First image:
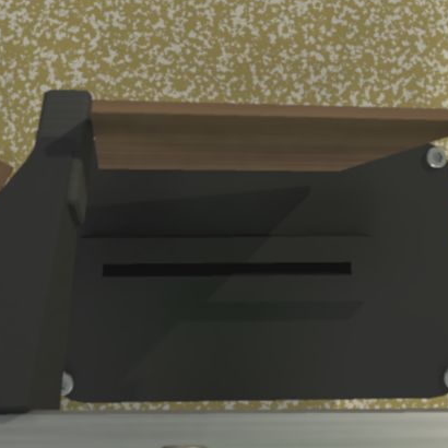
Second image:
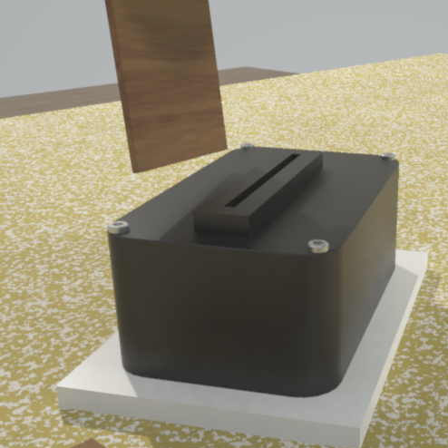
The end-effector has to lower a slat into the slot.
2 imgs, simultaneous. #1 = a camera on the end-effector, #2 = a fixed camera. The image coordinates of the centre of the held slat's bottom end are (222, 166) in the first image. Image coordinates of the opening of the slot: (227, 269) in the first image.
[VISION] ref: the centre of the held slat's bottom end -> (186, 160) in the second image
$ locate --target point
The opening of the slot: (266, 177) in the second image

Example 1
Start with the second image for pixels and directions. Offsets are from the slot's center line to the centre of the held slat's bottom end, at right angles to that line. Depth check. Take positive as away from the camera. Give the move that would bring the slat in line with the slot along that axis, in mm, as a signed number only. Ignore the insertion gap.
-9

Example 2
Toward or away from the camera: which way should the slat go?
Toward the camera

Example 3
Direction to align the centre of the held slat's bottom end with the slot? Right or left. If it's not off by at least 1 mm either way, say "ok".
Right

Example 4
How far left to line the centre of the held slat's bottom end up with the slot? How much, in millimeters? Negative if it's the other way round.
-26

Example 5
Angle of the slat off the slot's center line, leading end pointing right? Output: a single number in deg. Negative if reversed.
5

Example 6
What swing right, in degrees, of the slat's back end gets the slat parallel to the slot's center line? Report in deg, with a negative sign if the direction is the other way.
5

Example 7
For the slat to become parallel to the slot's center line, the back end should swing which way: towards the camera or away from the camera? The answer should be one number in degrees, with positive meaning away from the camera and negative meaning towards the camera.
-9

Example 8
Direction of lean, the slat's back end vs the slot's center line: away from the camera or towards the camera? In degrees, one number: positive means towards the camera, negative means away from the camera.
-9
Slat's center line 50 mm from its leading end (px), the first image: (268, 134)
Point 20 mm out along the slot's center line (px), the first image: (233, 285)
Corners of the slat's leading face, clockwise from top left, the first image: (102, 160), (335, 163), (336, 171), (101, 168)
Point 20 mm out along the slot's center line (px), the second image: (265, 115)
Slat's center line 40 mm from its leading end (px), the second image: (167, 33)
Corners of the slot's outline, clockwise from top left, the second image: (223, 206), (292, 153), (301, 154), (234, 207)
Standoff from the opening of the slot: 4 mm
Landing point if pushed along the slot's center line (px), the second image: (186, 172)
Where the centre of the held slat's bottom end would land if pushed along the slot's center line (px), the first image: (221, 165)

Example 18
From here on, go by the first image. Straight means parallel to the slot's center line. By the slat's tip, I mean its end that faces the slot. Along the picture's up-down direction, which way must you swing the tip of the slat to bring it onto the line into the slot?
Upward

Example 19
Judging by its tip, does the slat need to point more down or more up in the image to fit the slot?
up
